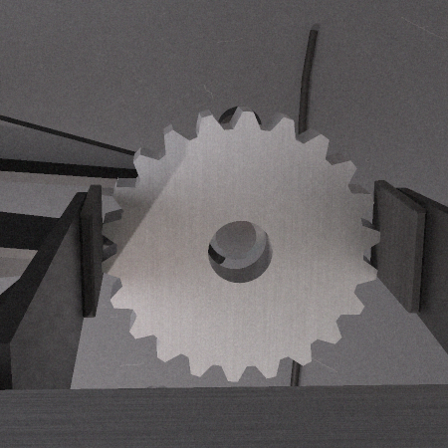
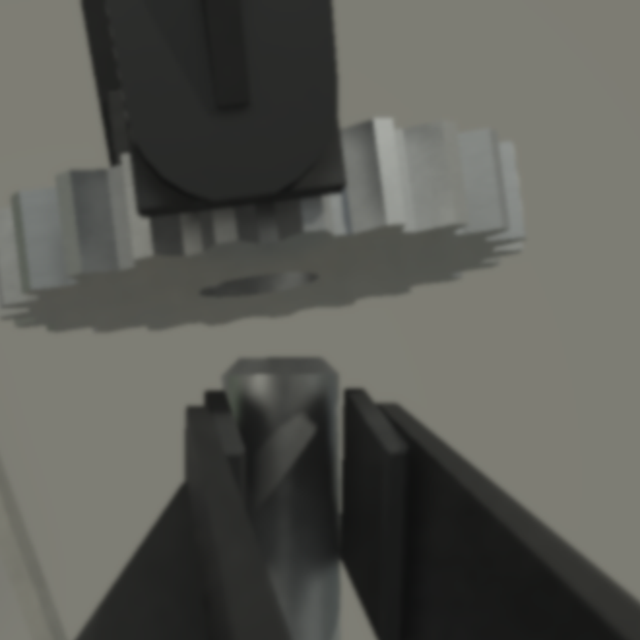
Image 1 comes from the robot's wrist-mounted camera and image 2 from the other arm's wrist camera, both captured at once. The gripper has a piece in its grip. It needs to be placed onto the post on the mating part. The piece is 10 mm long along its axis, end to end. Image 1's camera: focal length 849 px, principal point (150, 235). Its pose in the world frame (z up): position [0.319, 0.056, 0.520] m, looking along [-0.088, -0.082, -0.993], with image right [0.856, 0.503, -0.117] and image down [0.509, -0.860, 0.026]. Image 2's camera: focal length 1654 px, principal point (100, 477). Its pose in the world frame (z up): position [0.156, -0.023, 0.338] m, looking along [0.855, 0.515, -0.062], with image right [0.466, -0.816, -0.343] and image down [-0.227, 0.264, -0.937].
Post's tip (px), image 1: (235, 236)
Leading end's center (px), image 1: (235, 239)
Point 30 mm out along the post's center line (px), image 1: (234, 292)
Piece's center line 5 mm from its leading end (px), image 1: (237, 245)
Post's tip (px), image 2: (279, 357)
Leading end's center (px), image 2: (258, 285)
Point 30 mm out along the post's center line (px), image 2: (277, 74)
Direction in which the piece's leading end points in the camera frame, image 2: [0.12, 0.99, -0.05]
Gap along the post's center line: 7.8 mm
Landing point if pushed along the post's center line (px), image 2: (259, 358)
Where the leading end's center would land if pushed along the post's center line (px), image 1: (236, 227)

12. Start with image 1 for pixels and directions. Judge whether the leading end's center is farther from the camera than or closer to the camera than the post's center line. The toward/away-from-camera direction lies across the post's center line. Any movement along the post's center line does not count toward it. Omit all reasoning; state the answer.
Closer

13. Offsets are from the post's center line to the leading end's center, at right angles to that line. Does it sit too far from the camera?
No.

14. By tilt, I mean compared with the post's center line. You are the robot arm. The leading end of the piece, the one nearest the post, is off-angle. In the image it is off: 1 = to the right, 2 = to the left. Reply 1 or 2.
2

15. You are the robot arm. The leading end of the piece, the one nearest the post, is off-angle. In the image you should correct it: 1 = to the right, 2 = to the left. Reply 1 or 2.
1

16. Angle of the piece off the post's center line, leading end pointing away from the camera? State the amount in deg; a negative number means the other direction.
6

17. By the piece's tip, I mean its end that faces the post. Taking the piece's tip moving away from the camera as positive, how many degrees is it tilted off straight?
6°
